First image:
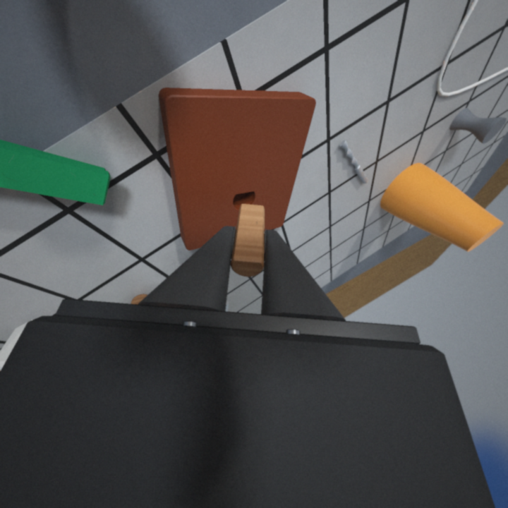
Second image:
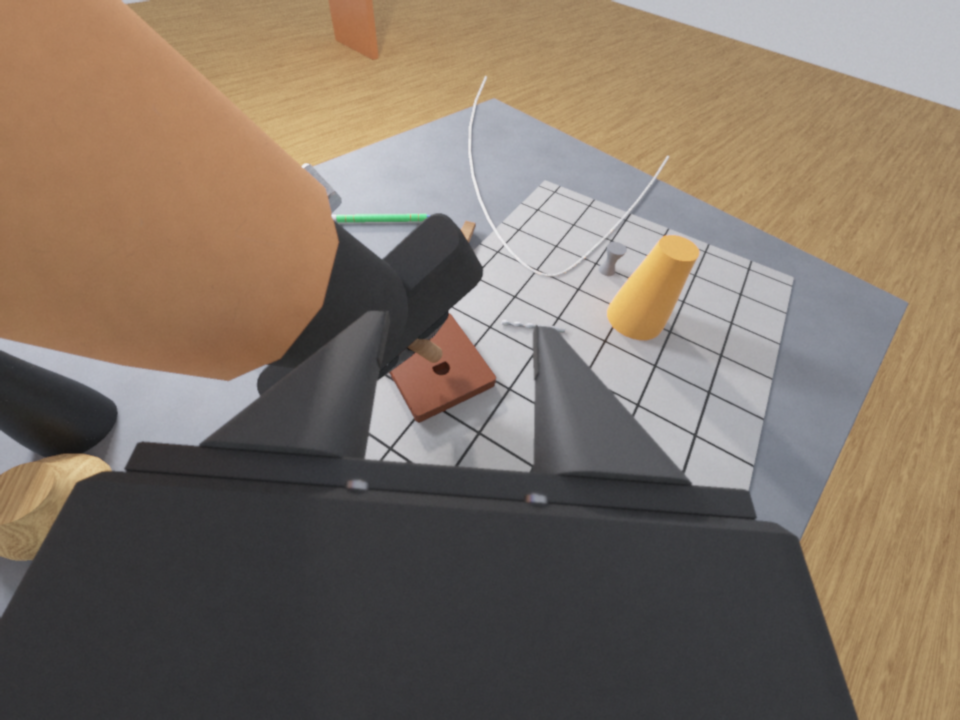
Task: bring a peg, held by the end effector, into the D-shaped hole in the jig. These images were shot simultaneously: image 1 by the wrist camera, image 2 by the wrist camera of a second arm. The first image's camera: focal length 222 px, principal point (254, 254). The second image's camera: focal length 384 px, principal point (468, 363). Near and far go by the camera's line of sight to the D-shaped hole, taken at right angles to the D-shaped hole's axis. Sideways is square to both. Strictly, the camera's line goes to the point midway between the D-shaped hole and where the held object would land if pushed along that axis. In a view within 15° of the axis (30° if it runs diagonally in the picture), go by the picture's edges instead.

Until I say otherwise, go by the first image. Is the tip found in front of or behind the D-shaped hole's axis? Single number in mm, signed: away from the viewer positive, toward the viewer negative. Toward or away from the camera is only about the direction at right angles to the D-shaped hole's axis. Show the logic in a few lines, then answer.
The first image: tip at (252, 210), D-shaped hole at (244, 199)
The second image: tip at (435, 355), D-shaped hole at (441, 367)
Let g be the gap along the axis, d the offset away from the first image's camera, and s the offset to the right in the first image
s ≈ -0.5 mm
In the first image it looks 7.0 mm out along the axis: 0.68 g + 0.74 d = 7.0
In the second image it looks 10.3 mm out along the axis: 0.55 g - 0.35 d + 0.75 s = 10.3
Solving: g = 16.0 mm, d = -5.3 mm
So: -5.3
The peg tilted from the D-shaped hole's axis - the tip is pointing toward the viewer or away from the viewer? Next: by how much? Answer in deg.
away, 20 degrees
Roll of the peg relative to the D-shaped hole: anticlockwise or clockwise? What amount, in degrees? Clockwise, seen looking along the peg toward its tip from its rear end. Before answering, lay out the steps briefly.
Across its tip, its midline runs from (240, 209) to (263, 211)
Matched to the D-shaped hole, that would run from (240, 208) to (263, 211)
So it's rolled about 2° anticlockwise
So: anticlockwise, 2 degrees
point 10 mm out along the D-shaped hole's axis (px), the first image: (251, 208)
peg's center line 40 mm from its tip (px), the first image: (247, 263)
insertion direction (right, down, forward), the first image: [-0.46, -0.68, 0.57]
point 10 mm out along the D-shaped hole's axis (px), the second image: (441, 361)
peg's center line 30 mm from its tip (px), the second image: (416, 341)
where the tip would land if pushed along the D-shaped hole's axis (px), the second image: (435, 366)
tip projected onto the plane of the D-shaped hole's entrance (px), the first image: (239, 195)
